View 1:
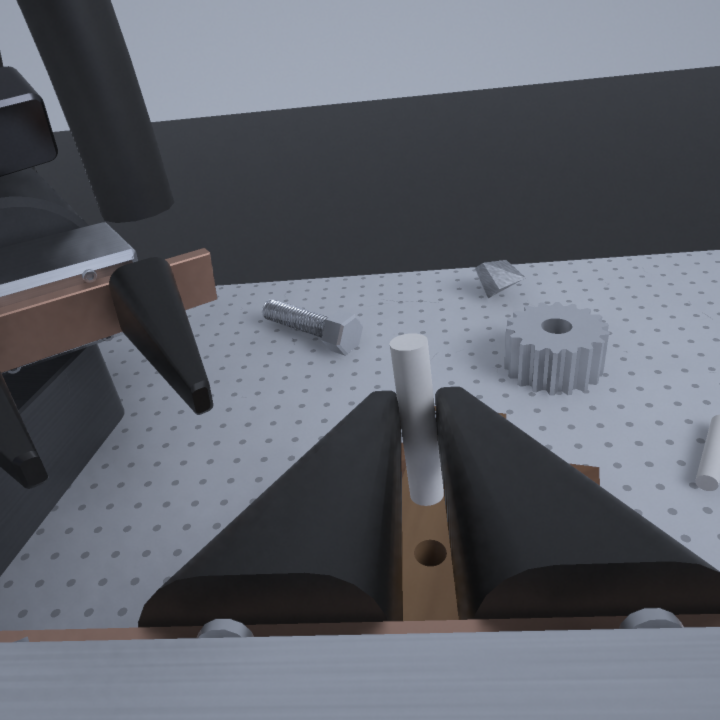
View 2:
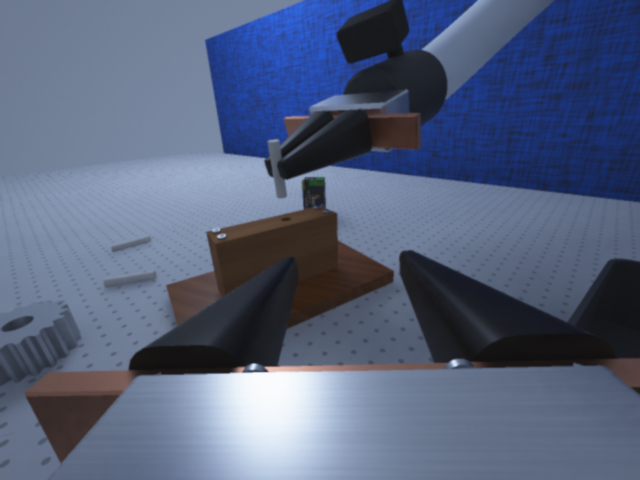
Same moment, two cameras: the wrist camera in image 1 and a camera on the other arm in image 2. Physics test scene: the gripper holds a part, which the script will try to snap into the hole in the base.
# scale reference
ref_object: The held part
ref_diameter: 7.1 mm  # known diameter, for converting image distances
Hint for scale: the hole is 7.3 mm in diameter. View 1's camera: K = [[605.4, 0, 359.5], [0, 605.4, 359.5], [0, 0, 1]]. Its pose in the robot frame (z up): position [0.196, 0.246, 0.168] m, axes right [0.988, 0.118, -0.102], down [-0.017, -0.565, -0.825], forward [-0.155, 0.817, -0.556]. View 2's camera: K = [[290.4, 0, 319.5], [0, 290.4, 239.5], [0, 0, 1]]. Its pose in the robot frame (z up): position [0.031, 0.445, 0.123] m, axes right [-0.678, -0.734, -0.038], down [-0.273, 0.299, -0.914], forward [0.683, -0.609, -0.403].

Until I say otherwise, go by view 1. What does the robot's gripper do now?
Tilt the part's upper end 3° right and 6° toward the camera, pivoting on its bottom. Move the part 1.8 mm toward the camera. Then push it straight in.
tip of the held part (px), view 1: [426, 494]
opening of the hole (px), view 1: [430, 552]
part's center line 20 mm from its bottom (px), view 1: [417, 415]
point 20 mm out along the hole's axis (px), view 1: [426, 490]
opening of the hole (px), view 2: [286, 219]
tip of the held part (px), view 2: [282, 196]
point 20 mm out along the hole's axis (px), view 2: [283, 191]
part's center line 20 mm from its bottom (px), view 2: [277, 167]
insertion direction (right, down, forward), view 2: [0.04, 0.91, 0.40]
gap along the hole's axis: 16.8 mm
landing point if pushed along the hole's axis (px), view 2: [284, 220]
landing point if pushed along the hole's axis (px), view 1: [429, 546]
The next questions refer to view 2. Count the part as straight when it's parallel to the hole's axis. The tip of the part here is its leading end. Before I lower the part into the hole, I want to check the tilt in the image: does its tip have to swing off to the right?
No
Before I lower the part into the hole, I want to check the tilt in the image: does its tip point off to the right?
Yes
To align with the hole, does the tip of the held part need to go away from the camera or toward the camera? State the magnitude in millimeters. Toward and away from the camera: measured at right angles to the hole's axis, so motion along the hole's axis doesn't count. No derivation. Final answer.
1.1 mm away
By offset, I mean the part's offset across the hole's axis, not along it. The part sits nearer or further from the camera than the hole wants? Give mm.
Nearer, 1.1 mm.
